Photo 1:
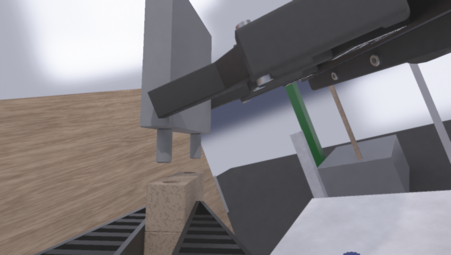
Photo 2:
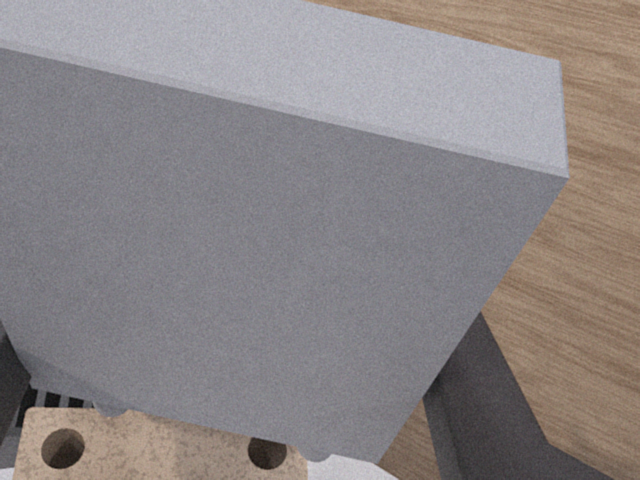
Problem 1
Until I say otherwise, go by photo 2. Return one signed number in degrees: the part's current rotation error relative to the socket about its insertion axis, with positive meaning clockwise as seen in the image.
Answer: 12
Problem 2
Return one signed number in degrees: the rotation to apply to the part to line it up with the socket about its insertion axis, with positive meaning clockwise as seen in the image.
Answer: -12
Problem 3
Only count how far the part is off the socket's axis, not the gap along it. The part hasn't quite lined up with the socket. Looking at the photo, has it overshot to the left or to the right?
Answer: It has overshot to the right.
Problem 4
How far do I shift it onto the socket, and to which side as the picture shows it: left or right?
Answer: 7 mm to the left
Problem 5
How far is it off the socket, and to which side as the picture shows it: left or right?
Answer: 7 mm to the right
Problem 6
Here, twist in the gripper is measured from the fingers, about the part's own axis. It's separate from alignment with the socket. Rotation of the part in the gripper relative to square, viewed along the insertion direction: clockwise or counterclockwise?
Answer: Clockwise
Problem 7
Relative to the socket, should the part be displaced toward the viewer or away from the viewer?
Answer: Toward the viewer
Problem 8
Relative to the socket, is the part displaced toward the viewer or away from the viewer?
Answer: Away from the viewer
